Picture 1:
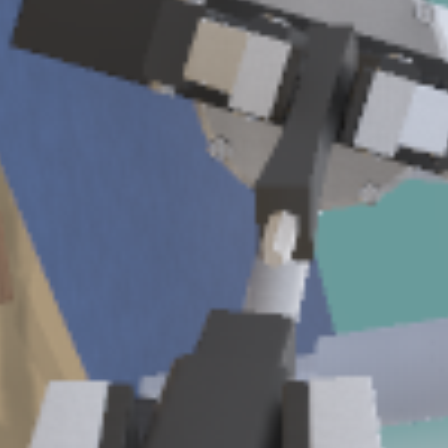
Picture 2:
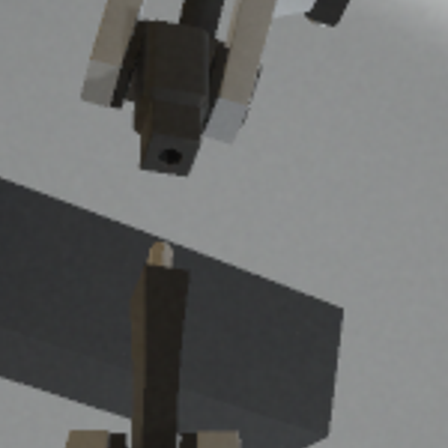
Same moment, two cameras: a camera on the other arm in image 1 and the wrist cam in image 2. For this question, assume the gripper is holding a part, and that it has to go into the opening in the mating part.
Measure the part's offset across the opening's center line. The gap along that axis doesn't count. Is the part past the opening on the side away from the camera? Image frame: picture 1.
Yes
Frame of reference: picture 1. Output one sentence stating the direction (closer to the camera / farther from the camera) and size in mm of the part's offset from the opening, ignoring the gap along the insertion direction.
The part is 4 mm farther from the camera.
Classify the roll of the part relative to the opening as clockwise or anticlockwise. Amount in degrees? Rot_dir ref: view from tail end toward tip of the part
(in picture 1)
Unclear from this view: somewhere between 14.0° clockwise and 22.0° anticlockwise. I'd look again from closer, or from another side.
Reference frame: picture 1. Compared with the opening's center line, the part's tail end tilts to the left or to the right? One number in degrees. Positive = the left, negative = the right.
1.4
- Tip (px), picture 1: (273, 258)
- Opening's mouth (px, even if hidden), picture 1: (253, 348)
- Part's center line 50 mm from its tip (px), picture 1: (330, 64)
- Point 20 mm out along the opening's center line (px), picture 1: (287, 244)
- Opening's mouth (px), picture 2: (169, 157)
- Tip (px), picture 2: (161, 245)
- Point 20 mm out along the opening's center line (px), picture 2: (168, 251)
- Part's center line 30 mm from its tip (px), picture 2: (154, 422)
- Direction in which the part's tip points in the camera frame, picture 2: [-0.01, -0.87, 0.49]
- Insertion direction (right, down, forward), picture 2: [-0.04, -0.86, 0.51]
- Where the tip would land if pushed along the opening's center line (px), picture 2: (163, 143)
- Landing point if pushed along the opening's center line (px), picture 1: (236, 370)
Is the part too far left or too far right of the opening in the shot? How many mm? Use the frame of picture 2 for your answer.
Left, 1 mm
